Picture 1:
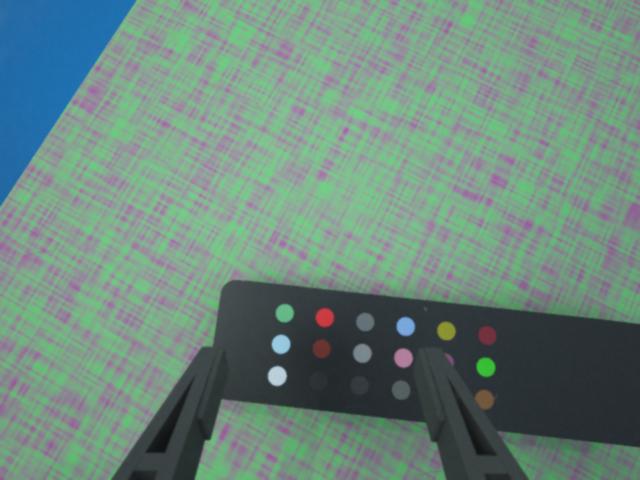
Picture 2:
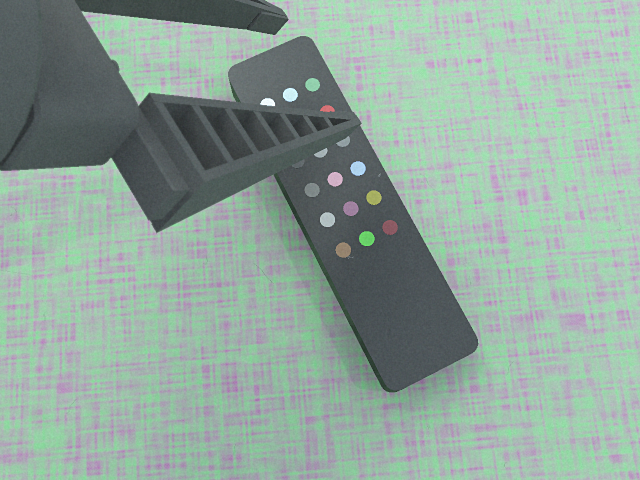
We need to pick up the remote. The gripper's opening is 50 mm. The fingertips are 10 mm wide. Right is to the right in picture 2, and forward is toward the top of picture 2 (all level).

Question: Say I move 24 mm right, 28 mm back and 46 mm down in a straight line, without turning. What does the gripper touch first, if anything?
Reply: The remote
